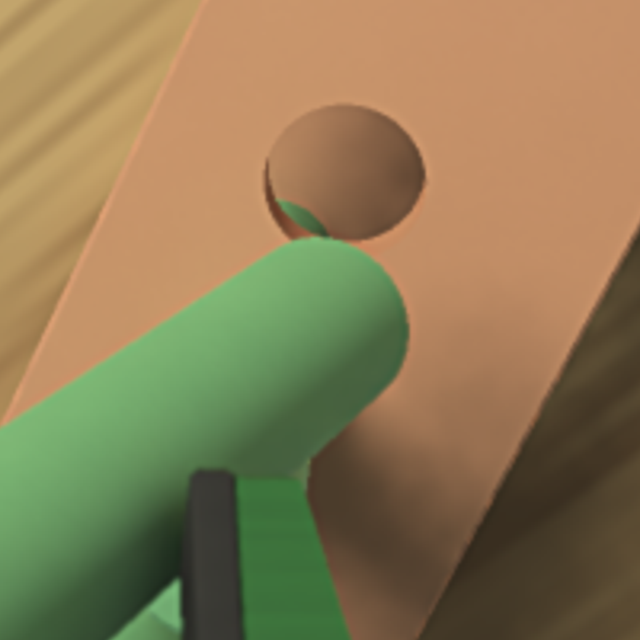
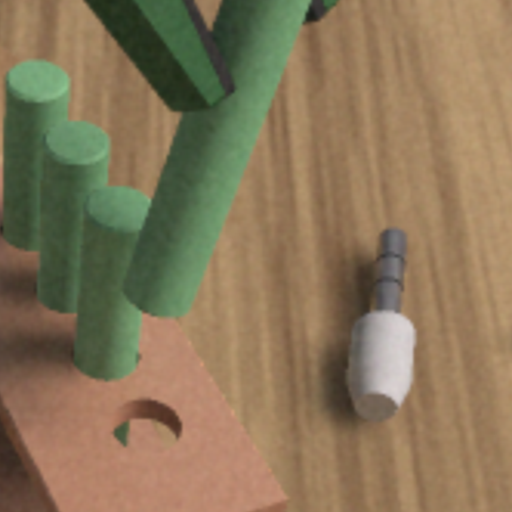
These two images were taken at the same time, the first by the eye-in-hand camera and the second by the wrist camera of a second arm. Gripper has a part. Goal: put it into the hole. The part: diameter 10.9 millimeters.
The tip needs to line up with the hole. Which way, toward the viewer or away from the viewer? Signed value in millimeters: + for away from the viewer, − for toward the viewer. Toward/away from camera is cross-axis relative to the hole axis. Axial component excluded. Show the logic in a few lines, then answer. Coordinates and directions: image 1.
Image 1: tip at (327, 321), hole at (344, 183)
Image 2: tip at (155, 299), hole at (146, 425)
Let g be the gap along the axis, d the offset away from image 1's camera, and s the offset to the right in image 1
s ≈ 0.0 mm
In image 1 it looks 8.6 mm out along the axis: 0.26 g + 0.97 d = 8.6
In image 2 it looks 18.9 mm out along the axis: 0.66 g + 0.49 d - 0.57 s = 18.9
Solving: g = 27.5 mm, d = 1.5 mm
So: -1.5

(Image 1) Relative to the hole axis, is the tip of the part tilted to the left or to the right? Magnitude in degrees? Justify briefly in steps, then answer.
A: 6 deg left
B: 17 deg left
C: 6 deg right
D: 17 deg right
Tip at (327, 321)
30 mm back along its center line: (126, 476)
If it were straight, that would be at (302, 515)
The difference has a component of 180.7 px to the left
At about 20.26 px/mm, that's 180.7 / 20.26 = 8.9 mm
Its rear end leans asin(8.9 / 30) = 17° that way, so its tip points to the right
So: D

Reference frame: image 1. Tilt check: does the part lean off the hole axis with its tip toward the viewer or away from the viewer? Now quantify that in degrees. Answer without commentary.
0 deg

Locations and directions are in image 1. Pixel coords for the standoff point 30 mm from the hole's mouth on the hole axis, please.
(328, 312)

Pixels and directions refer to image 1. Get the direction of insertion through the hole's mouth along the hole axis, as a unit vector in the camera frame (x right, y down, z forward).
[0.14, -0.22, 0.97]

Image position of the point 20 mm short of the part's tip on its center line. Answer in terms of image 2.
(198, 182)

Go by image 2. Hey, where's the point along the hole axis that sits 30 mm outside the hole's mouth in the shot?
(163, 292)

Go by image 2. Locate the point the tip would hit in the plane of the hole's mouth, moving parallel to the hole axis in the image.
(140, 420)

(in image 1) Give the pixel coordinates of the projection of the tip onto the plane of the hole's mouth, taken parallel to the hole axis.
(342, 202)

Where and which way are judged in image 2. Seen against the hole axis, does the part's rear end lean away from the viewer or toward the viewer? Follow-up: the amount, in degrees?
away, 13 deg

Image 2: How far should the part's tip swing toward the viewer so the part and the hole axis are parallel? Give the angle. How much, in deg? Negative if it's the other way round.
-13
